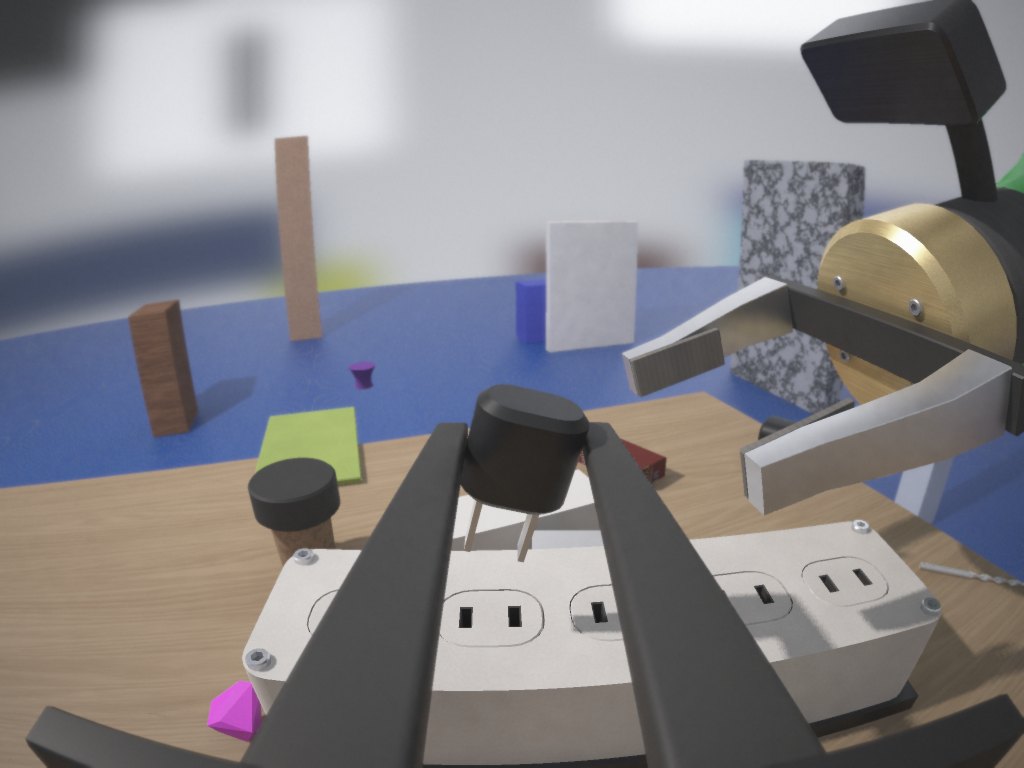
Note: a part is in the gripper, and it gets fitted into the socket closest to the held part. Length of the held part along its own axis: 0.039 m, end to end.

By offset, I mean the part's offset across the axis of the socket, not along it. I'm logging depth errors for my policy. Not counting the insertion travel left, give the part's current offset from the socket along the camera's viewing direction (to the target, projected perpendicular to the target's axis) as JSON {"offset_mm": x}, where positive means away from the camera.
{"offset_mm": -2}

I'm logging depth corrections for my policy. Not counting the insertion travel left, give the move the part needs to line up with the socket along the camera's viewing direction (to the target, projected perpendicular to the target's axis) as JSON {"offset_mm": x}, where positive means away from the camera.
{"offset_mm": 2}

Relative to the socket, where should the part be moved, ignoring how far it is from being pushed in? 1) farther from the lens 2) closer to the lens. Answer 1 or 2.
1

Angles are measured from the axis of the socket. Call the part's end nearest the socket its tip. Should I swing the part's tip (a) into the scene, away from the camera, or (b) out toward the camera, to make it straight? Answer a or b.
b

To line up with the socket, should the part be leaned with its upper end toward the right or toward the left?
Its upper end should be leaned toward the left.

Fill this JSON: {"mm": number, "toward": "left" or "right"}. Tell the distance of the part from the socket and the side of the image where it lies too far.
{"mm": 2, "toward": "right"}

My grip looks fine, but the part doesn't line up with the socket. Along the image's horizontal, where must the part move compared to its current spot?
To the left of it.
